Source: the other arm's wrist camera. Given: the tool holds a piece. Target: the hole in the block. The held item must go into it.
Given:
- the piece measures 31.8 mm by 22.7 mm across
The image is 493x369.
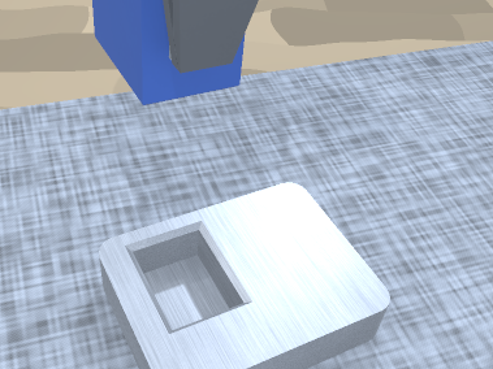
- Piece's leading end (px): (164, 61)
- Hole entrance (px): (186, 272)
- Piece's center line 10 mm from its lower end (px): (164, 21)
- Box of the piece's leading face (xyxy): [97, 25, 236, 105]
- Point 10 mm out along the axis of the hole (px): (187, 253)
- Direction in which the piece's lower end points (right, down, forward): [-0.06, 0.75, 0.66]
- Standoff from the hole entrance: 8.34 cm
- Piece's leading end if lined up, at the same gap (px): (194, 55)
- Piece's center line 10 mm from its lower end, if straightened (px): (163, 22)
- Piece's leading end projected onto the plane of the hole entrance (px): (165, 280)
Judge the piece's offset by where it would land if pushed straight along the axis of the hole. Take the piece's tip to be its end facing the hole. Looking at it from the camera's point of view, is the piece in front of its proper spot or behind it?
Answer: front
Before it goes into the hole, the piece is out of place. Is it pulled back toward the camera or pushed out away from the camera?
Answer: Pulled back
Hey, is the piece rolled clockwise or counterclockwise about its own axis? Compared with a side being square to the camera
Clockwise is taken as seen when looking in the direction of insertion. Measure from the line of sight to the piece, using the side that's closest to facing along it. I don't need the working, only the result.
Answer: Counterclockwise
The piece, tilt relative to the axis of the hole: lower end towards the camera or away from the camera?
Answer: Towards
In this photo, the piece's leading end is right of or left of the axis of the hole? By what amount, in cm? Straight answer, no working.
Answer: Left, 0.69 cm
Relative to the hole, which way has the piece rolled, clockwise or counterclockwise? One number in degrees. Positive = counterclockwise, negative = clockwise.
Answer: 0
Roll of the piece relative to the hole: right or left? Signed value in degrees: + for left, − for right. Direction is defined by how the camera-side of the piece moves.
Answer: 0
